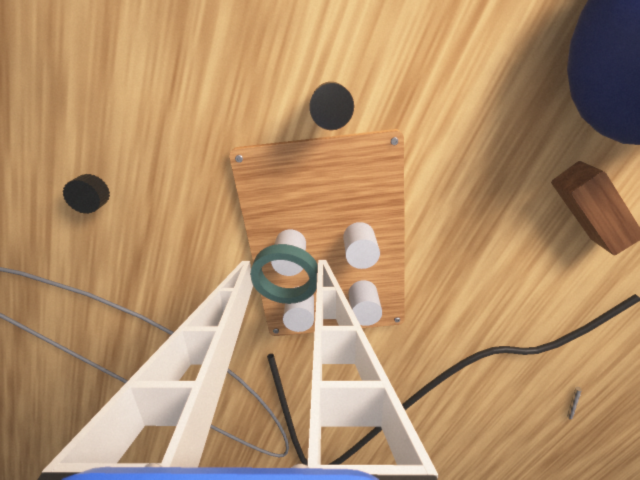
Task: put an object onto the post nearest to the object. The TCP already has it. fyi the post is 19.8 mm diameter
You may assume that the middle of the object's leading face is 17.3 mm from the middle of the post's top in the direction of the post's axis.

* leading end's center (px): x=286, y=270
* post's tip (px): x=288, y=261
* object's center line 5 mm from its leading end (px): x=284, y=276
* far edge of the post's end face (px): x=286, y=275
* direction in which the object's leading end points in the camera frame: [0.09, -0.60, 0.80]
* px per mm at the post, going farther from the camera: 1.5
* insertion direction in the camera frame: [-0.01, -0.47, 0.88]
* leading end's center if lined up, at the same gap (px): x=286, y=278
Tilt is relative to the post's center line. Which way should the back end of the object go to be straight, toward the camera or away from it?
Toward the camera, by 10°.
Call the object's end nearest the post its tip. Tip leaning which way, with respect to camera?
Toward the camera.
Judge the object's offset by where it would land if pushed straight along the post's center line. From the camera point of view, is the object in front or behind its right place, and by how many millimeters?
In front, 5.3 mm
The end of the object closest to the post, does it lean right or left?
It leans right.
